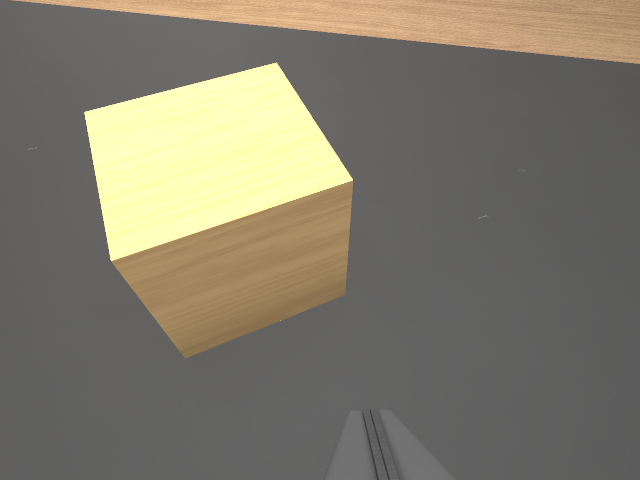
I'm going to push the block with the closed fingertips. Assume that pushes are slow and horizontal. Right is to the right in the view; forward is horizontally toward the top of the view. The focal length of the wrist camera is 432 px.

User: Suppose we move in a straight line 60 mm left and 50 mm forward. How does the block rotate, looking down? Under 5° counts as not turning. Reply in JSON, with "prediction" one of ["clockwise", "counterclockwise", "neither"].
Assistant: {"prediction": "clockwise"}

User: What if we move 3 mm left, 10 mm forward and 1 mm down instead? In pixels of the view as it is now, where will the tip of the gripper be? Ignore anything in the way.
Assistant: [354, 394]
